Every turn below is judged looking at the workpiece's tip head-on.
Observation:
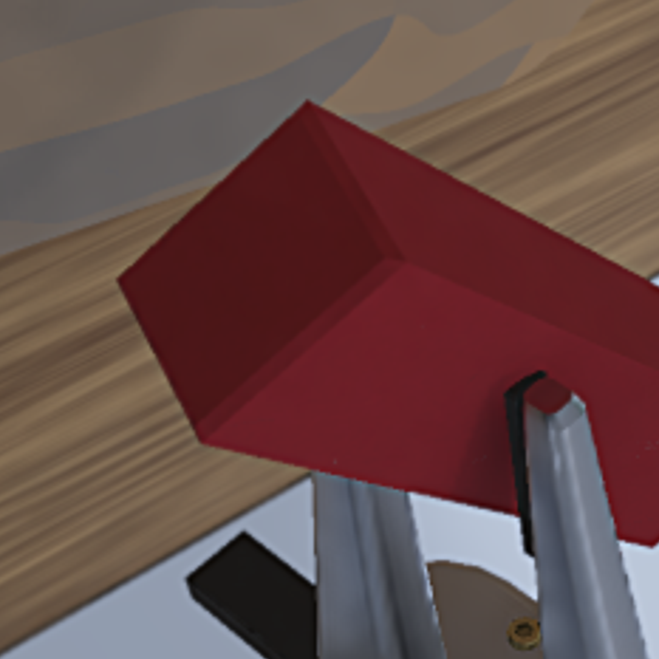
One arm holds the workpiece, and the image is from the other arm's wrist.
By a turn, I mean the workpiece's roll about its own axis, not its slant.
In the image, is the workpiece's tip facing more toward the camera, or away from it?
Toward
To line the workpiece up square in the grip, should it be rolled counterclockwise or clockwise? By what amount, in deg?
Counterclockwise, 23°
